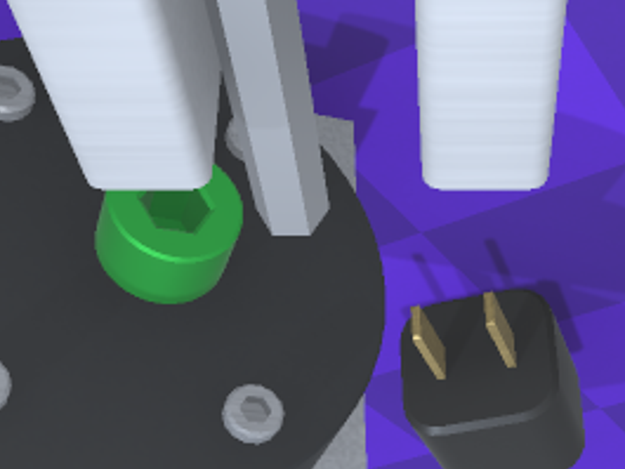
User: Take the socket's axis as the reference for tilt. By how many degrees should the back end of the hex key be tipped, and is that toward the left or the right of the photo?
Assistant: 20°, toward the right.
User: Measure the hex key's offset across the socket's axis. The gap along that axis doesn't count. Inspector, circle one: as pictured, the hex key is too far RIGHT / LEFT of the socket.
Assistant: Right
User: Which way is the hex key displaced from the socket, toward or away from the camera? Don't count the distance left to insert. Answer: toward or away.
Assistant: toward
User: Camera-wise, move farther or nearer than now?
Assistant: Farther
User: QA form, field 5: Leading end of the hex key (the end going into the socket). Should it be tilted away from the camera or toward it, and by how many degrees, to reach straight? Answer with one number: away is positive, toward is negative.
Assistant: -7°
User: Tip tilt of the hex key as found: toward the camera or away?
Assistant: As found, the tip is tilted 7° away from the camera.
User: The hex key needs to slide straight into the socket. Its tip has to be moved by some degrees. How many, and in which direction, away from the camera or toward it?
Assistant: 7 degrees, toward the camera.
